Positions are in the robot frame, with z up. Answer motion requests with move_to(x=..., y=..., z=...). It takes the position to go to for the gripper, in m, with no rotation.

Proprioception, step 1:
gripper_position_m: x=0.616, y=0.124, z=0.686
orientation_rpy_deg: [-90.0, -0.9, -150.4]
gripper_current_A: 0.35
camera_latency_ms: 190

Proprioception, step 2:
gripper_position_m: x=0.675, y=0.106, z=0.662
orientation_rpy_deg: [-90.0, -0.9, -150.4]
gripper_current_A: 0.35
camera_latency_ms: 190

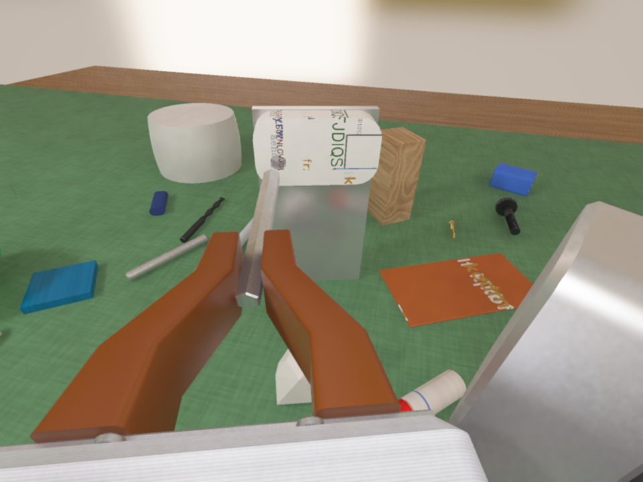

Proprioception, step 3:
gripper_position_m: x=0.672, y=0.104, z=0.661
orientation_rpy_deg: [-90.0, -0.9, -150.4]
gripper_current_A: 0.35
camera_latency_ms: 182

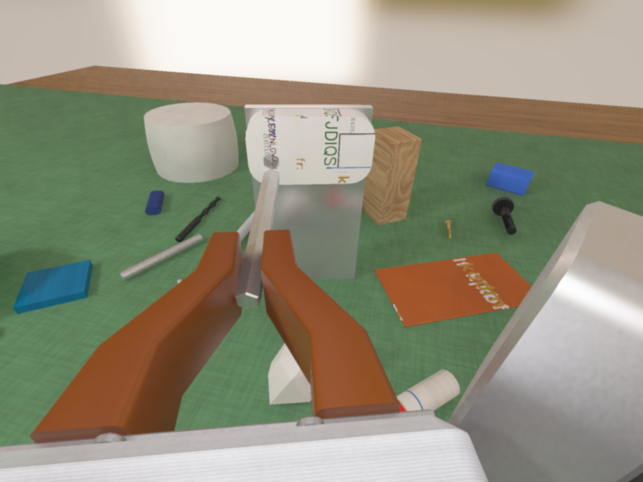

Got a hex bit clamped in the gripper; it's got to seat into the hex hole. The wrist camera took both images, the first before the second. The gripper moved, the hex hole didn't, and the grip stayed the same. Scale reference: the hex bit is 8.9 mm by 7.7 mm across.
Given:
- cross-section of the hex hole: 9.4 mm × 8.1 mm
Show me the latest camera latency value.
182 ms
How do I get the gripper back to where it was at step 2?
move_to(x=0.675, y=0.106, z=0.662)
